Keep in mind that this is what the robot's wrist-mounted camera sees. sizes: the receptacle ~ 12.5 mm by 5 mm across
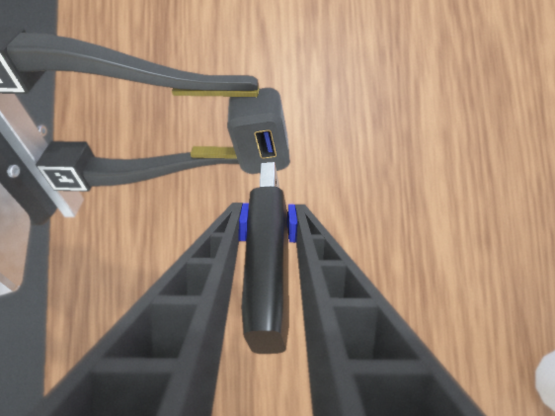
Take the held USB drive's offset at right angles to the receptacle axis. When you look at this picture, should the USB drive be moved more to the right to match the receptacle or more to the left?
left
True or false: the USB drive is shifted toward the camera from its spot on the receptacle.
False
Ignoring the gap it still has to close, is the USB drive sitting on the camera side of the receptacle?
No
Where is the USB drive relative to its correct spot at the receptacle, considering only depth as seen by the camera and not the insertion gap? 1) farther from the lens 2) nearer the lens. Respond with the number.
1
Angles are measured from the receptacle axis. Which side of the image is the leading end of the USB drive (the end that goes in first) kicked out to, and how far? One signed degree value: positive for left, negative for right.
-3°
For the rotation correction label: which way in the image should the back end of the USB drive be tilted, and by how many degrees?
Right, 3°
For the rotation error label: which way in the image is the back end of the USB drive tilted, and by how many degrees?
Left, 3°
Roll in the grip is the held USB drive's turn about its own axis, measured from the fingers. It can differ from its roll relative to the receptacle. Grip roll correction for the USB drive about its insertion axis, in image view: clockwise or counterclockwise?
clockwise
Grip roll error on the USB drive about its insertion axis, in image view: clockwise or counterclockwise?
counterclockwise
